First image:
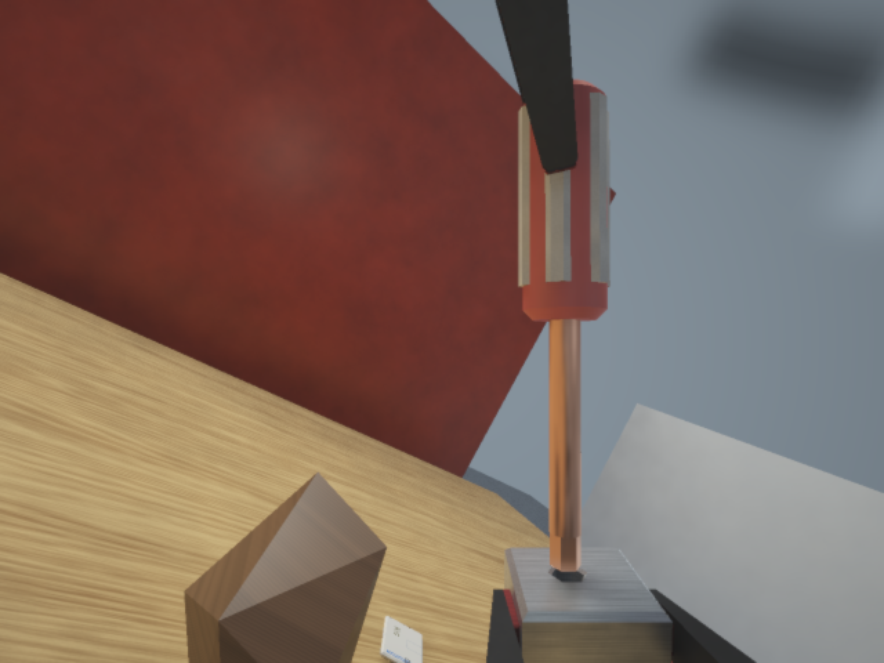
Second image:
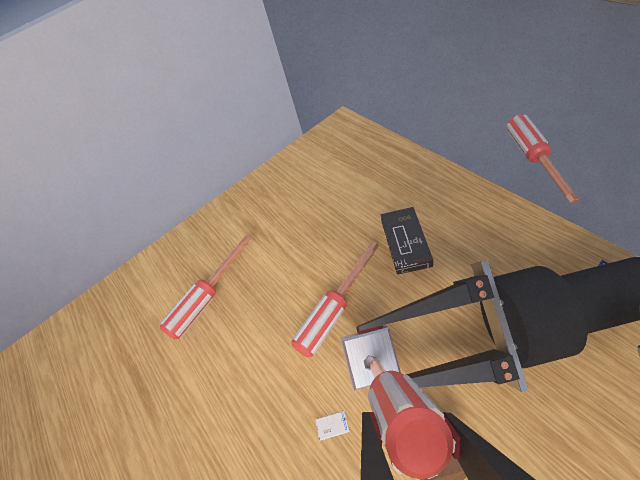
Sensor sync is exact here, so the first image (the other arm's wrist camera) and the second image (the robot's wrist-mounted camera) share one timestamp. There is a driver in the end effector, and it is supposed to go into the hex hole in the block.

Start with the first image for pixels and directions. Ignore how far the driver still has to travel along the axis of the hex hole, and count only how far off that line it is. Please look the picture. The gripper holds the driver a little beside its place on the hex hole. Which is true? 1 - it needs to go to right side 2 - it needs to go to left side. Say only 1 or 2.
1
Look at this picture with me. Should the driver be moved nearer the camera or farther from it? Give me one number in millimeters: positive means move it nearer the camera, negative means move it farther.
-2.5 mm
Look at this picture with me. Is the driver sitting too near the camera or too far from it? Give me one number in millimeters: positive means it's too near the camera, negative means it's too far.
+2.5 mm
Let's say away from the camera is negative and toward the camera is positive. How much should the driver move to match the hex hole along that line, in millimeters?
-2.5 mm
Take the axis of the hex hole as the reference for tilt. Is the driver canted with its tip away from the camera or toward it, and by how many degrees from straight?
Tip toward the camera, 4°
